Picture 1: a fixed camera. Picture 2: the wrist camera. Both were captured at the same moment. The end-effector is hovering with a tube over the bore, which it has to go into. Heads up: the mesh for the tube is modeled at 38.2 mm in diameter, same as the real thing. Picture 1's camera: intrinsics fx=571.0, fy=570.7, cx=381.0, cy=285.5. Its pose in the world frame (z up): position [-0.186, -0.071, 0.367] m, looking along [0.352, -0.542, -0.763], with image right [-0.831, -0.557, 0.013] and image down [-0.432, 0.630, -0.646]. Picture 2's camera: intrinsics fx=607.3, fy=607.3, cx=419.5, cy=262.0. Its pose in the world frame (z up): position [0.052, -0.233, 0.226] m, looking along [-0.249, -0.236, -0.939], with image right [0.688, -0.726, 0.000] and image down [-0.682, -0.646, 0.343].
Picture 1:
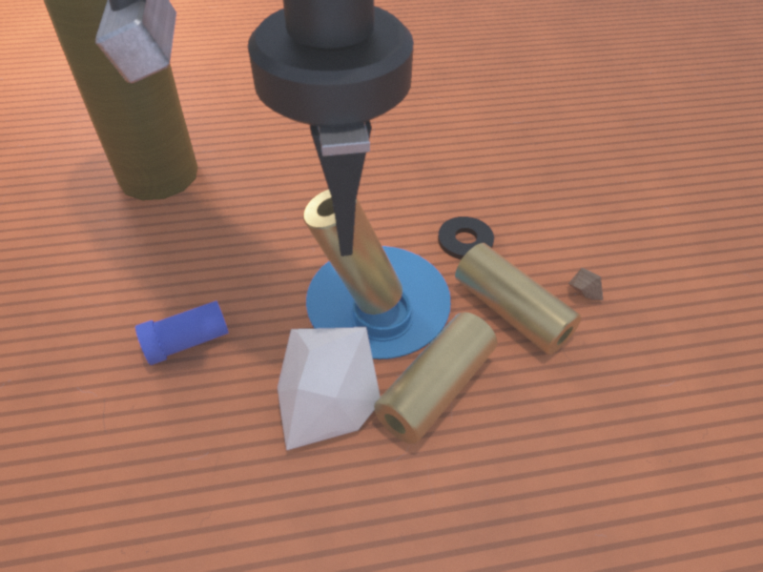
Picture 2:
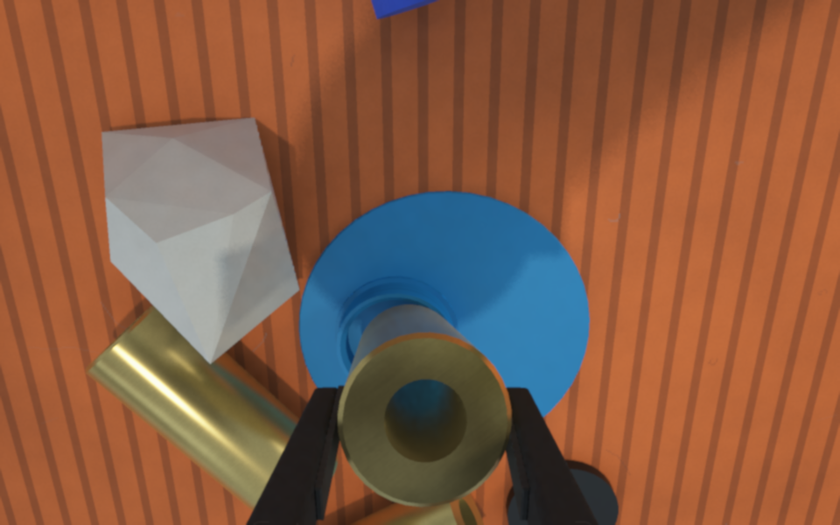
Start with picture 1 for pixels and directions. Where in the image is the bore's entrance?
x=382, y=305
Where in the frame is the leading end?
x=379, y=294
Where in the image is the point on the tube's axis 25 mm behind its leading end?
x=368, y=274
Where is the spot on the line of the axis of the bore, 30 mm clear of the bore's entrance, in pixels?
x=382, y=280
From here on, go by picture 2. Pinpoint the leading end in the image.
x=408, y=355
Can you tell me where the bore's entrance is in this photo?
x=395, y=348
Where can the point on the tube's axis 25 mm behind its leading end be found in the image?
x=411, y=366
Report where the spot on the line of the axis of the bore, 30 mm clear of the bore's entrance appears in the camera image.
x=392, y=390
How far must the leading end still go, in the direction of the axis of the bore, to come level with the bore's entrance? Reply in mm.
8.1 mm
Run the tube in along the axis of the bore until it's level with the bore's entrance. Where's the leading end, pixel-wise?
x=409, y=345
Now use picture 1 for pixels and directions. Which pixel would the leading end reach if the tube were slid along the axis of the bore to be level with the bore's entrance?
x=379, y=300
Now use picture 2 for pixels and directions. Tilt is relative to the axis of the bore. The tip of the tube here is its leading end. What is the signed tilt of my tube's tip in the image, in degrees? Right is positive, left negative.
-2°
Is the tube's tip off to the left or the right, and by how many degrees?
The left, 2°
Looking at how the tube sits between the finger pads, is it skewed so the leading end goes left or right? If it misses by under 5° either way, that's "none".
none
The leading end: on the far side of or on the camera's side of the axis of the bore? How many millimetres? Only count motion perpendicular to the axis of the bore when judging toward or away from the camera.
1.8 mm to the camera's side
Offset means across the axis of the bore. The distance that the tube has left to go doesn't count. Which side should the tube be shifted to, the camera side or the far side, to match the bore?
The far side, 1.8 mm.
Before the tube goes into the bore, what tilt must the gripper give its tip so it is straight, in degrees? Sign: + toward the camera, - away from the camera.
+21°
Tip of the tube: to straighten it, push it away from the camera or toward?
Toward
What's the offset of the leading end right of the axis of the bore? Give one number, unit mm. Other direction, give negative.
+5.0
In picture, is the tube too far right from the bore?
Yes
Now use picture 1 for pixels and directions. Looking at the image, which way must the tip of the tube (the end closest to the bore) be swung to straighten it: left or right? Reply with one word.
left
